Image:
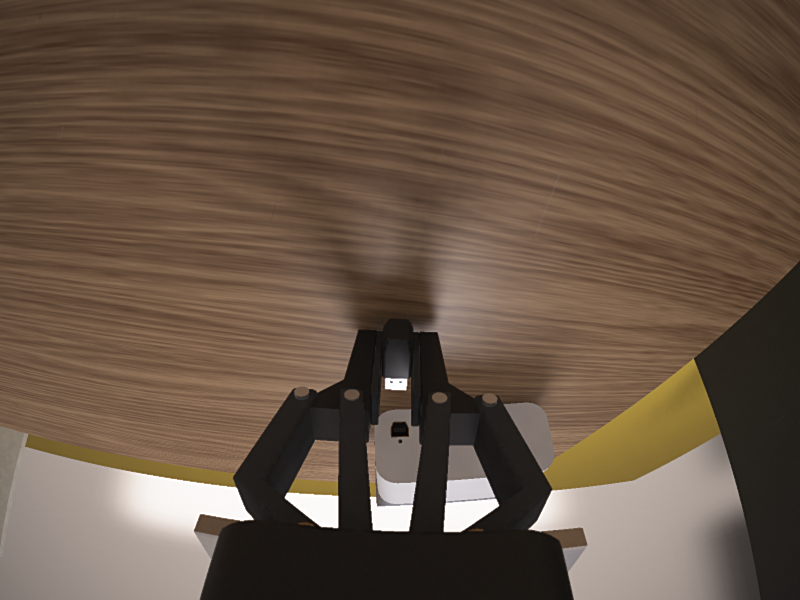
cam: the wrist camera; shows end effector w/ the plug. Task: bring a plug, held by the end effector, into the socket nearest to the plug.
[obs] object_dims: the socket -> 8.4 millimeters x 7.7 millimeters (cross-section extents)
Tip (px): [396, 381]
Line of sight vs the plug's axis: 32 degrees
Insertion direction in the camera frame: [-0.02, 0.61, 0.79]
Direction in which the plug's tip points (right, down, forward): [-0.03, 0.67, 0.74]
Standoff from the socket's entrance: 53.1 mm
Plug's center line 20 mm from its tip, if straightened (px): [396, 356]
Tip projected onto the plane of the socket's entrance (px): [394, 429]
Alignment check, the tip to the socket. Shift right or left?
Right
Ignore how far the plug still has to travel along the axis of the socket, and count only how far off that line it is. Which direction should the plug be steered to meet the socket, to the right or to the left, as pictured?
It should be steered to the right.
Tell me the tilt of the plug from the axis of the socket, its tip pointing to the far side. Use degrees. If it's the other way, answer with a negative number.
-5
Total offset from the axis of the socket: 2.7 mm
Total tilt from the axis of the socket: 5 degrees
